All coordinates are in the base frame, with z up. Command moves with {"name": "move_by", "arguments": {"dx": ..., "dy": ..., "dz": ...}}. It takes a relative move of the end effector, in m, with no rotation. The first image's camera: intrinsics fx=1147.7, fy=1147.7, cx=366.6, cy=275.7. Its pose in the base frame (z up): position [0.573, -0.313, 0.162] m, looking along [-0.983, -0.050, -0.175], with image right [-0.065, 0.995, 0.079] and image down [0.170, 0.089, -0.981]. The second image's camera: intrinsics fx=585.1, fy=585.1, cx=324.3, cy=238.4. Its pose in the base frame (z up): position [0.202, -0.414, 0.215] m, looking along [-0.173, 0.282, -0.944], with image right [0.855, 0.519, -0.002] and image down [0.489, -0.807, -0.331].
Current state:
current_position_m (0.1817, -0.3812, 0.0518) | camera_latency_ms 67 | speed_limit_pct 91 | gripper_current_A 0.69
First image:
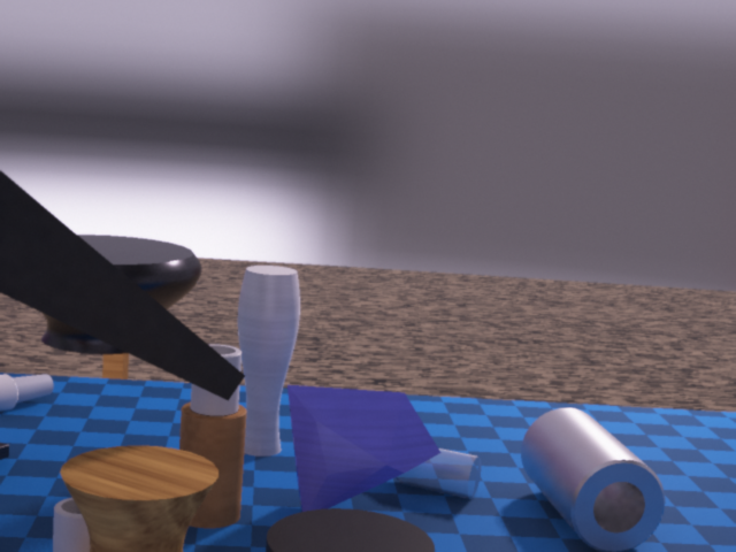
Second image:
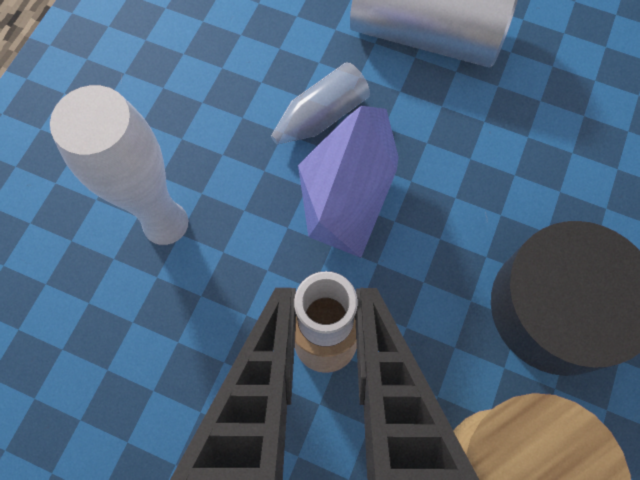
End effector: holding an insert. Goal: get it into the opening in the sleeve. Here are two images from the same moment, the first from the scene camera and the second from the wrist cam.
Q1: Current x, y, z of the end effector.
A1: (0.1817, -0.3812, 0.0518)
